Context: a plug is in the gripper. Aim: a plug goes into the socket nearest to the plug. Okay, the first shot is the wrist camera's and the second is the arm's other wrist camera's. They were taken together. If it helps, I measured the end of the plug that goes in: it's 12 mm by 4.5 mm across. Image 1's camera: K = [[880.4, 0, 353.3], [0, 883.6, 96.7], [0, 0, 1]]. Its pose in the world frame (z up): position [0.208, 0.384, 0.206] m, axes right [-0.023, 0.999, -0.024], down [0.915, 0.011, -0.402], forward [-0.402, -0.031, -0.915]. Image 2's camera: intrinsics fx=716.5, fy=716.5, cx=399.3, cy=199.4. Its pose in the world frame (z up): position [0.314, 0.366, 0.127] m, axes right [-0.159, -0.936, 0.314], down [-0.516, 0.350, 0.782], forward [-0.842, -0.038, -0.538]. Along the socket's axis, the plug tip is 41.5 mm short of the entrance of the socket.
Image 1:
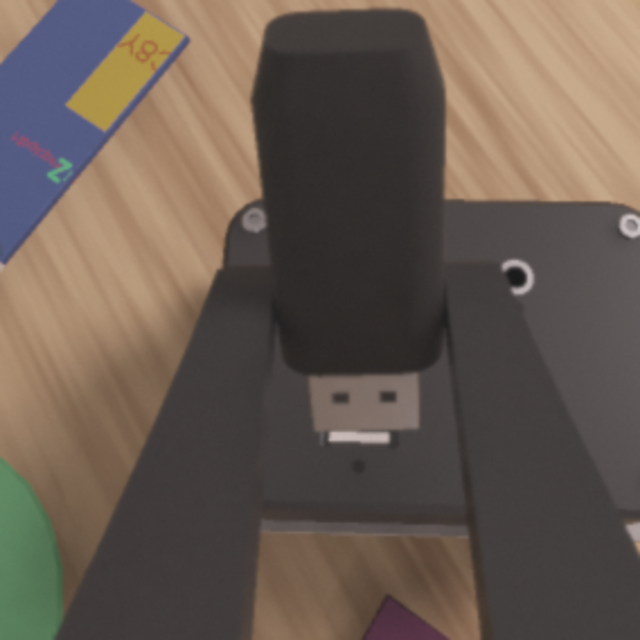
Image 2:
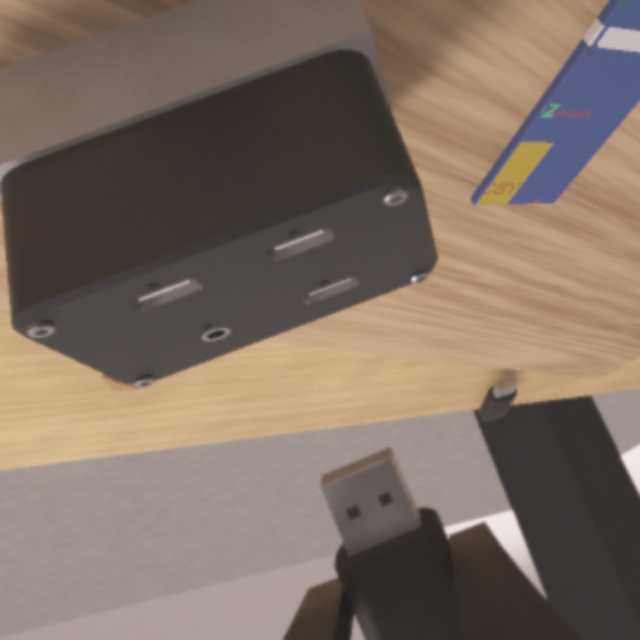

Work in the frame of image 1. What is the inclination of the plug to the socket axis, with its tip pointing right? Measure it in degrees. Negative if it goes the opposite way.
1

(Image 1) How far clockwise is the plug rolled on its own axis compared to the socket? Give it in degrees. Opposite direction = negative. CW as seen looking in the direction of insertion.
-2

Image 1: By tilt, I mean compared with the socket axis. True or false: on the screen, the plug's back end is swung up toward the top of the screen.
True

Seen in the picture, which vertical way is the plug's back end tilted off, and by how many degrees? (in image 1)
Up, 30°

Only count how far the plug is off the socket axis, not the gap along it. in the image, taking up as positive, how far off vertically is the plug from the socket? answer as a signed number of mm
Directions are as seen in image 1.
-4.1 mm

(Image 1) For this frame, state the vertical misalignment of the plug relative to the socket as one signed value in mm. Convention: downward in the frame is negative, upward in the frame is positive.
-4.1 mm
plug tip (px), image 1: x=365, y=415
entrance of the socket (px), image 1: x=359, y=430
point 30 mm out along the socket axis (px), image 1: x=355, y=396
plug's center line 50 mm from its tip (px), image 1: x=345, y=32
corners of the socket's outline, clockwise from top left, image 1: x=320, y=412, x=398, y=414, x=398, y=448, x=319, y=446
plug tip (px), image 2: x=355, y=466
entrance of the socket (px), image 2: x=301, y=245
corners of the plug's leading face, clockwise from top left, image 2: x=321, y=474, x=391, y=445, x=391, y=456, x=318, y=487
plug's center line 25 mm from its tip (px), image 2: x=417, y=610
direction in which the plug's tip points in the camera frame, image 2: [-0.38, -0.92, -0.05]
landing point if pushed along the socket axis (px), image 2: x=287, y=239
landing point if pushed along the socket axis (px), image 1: x=368, y=458

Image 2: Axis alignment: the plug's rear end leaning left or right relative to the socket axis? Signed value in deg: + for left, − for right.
-6

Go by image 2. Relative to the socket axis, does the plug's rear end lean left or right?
right

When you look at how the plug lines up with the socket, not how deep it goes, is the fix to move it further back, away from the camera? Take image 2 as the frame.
Yes
